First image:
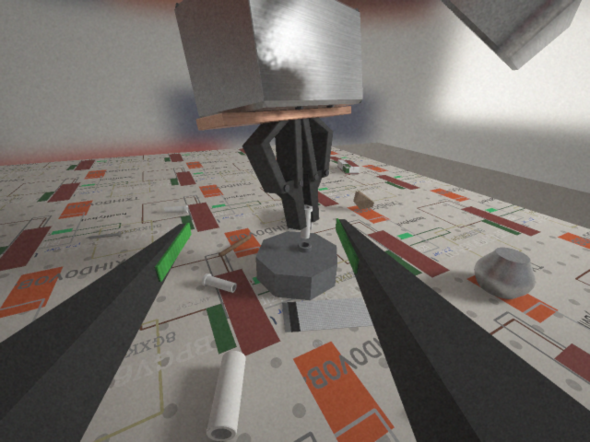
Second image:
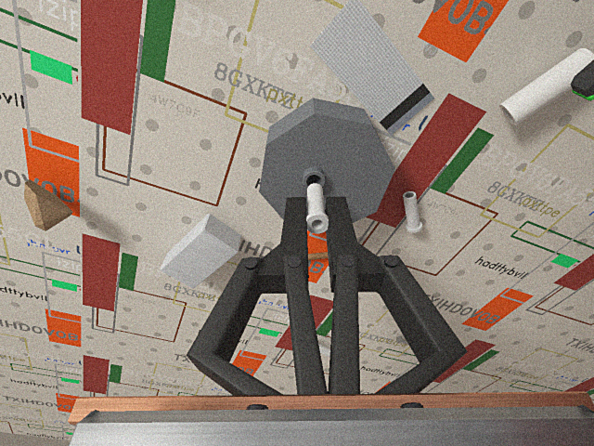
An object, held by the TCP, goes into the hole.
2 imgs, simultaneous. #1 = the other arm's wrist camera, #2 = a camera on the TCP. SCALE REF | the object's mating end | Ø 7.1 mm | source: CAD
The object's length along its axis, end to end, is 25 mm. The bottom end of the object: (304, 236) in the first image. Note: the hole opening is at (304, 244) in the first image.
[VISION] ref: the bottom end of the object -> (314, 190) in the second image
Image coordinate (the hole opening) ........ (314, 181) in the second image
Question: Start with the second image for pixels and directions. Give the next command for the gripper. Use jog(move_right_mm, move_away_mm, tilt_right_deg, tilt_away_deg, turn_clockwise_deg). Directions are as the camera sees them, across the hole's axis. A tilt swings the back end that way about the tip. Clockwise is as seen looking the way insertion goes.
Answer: jog(-0.1, 0.0, 0, 0, 0)
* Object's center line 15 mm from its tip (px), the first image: (305, 219)
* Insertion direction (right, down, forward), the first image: [-0.02, 0.89, 0.45]
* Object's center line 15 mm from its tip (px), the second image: (316, 209)
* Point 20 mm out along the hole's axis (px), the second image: (316, 205)
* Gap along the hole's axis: 7.7 mm
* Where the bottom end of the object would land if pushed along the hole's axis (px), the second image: (314, 181)
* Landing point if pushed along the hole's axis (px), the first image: (304, 244)
